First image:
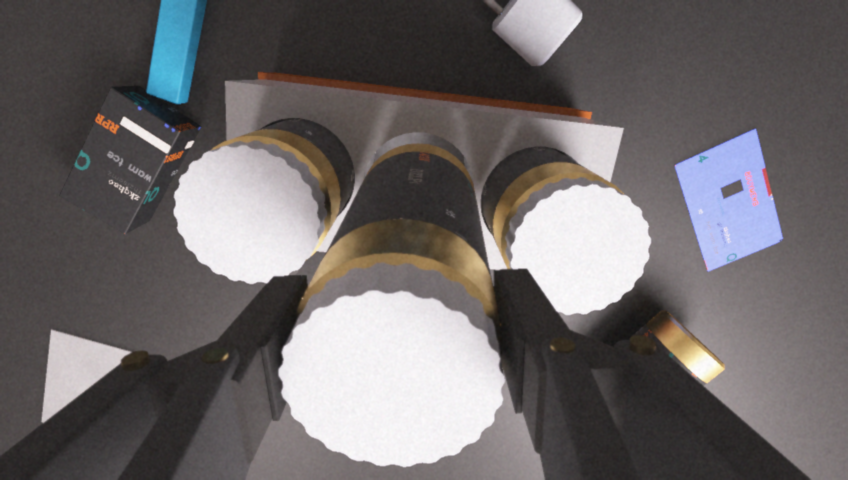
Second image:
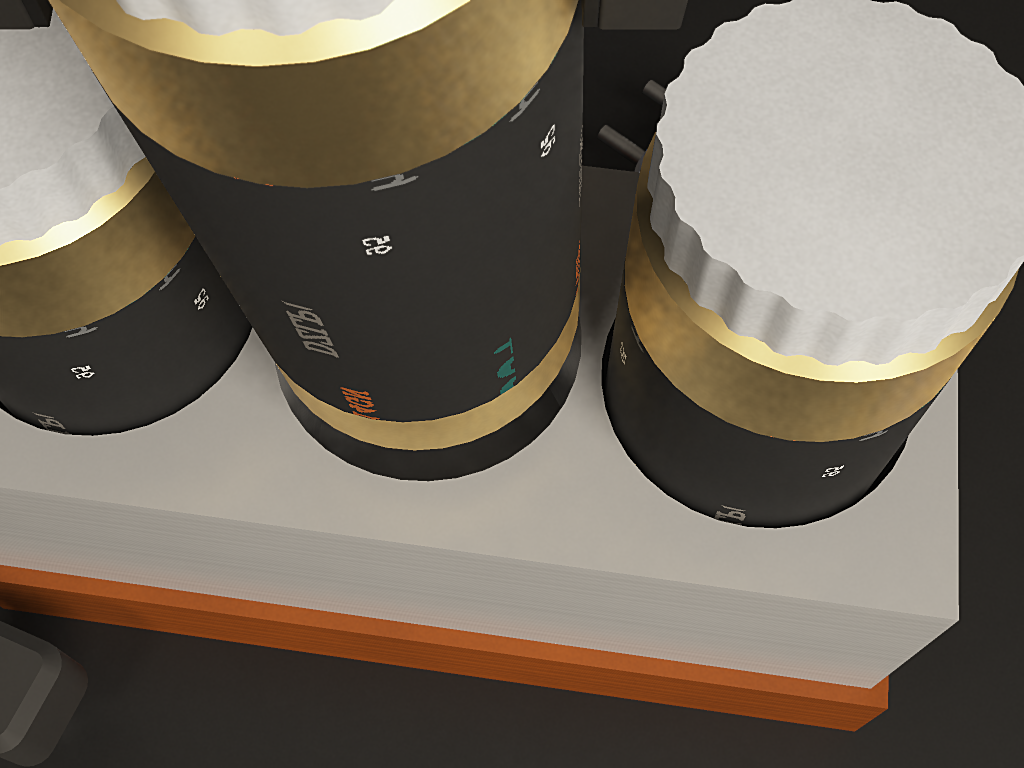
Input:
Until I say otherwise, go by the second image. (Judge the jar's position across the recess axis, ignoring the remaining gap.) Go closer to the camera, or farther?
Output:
Farther.

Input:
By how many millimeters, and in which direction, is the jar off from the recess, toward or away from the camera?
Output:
1.0 mm toward the camera

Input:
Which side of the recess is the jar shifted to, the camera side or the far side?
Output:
The camera side, 1.0 mm.

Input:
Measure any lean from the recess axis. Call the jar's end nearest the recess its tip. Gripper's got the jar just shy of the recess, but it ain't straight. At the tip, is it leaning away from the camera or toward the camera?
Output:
Away

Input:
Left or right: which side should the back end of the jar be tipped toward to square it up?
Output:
Right
